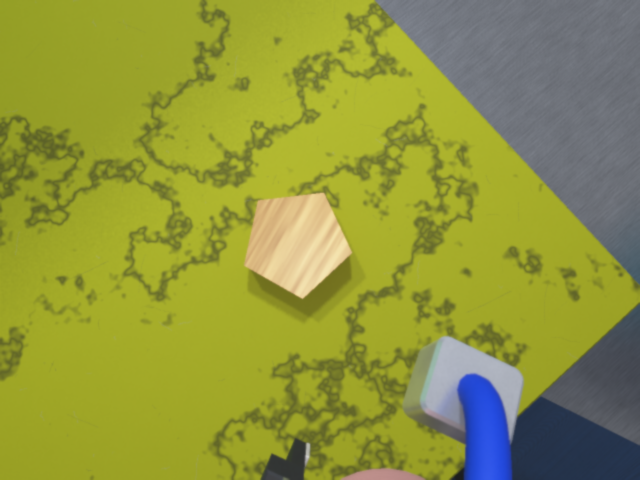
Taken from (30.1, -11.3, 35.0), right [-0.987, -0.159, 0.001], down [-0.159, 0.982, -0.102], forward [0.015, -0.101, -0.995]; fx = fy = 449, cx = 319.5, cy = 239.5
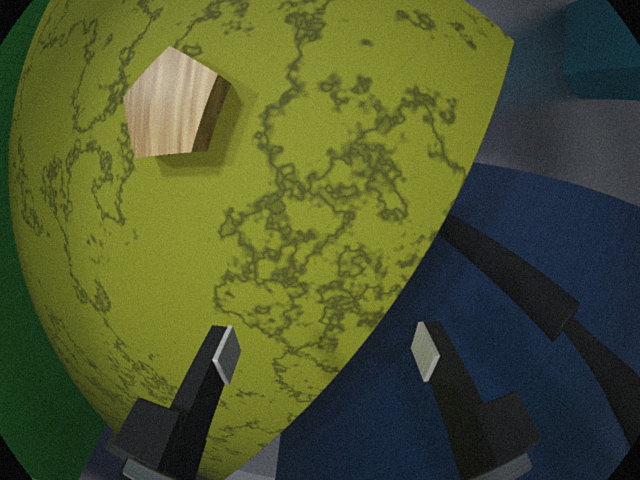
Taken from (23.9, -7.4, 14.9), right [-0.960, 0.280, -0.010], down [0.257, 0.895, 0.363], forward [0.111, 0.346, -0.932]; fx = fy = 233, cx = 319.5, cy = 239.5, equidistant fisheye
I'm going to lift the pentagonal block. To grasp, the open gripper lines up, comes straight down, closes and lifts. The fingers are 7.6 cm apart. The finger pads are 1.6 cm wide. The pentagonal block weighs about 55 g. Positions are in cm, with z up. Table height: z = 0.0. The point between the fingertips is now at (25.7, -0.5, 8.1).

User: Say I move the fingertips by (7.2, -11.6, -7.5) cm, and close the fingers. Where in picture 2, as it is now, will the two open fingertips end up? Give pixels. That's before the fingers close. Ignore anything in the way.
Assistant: (138, 147) and (223, 126)

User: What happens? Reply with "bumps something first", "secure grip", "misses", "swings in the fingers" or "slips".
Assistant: secure grip

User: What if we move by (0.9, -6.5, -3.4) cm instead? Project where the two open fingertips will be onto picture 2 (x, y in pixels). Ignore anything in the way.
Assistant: (192, 187) and (351, 176)

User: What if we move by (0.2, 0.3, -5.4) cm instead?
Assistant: (263, 280) and (384, 278)

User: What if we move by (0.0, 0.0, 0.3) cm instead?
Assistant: (235, 344) and (416, 340)

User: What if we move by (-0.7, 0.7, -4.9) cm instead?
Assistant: (276, 288) and (400, 285)
